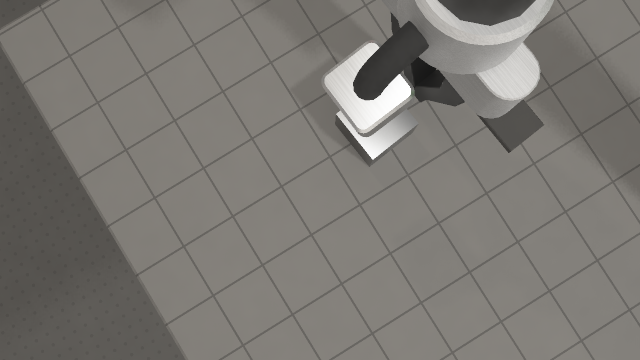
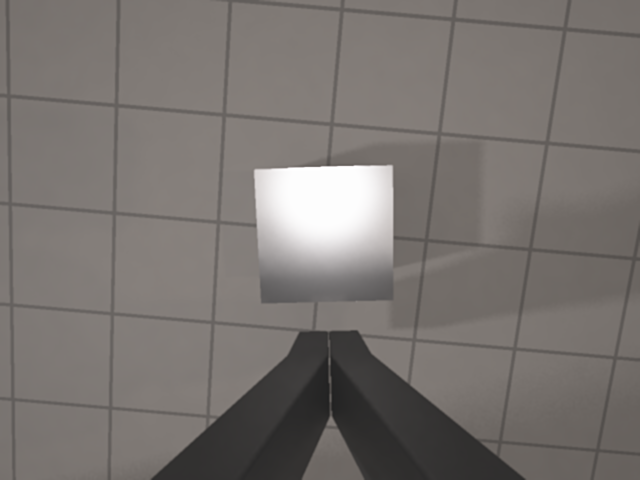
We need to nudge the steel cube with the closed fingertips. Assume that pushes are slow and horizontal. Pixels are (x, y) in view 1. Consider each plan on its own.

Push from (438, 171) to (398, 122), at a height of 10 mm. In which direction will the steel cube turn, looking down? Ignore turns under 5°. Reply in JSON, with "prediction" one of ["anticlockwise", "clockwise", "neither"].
{"prediction": "anticlockwise"}

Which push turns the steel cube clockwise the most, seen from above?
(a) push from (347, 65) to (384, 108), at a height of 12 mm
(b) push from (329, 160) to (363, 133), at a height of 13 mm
(a)

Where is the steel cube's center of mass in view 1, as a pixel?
(375, 123)
